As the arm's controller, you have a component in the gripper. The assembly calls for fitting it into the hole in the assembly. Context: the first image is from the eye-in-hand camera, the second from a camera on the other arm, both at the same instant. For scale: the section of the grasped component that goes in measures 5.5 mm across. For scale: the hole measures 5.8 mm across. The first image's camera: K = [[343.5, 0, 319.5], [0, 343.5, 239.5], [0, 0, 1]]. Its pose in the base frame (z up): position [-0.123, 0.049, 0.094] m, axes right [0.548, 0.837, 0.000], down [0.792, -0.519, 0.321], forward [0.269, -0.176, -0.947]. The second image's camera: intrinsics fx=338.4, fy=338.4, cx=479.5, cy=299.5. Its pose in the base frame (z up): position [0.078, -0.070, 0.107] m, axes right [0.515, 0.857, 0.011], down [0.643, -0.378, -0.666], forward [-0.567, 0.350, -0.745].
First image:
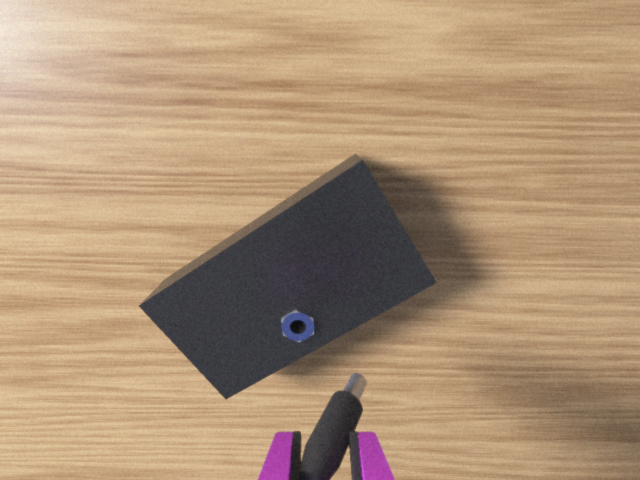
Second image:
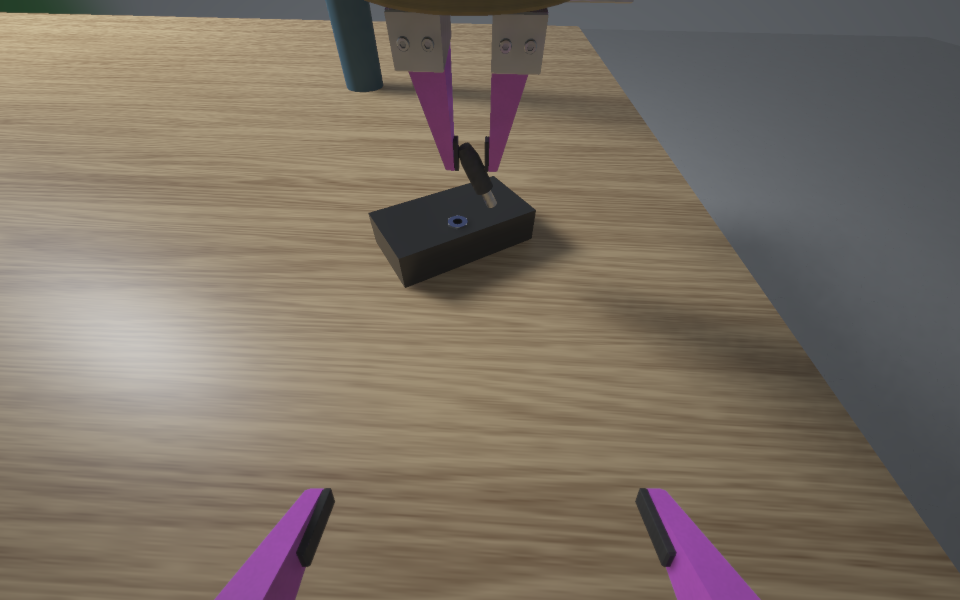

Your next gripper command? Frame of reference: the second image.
Tilt the component's tail end 25 degrees right, pivoting on its tip. Move the component 19.5 mm left and 9.1 mm away from the camera. Then slide it straight in.
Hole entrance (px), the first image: (297, 326)
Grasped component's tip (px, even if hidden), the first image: (359, 378)
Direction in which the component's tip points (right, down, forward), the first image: [0.42, -0.32, 0.85]
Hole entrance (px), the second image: (457, 221)
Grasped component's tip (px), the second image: (492, 205)
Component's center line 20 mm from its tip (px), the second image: (477, 173)
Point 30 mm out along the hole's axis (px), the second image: (455, 173)
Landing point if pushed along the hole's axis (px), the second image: (491, 230)
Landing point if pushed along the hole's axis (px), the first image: (354, 346)
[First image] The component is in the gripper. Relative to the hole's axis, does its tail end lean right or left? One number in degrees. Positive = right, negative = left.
-25
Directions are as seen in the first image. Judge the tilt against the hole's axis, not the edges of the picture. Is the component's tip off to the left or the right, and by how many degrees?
The right, 25°
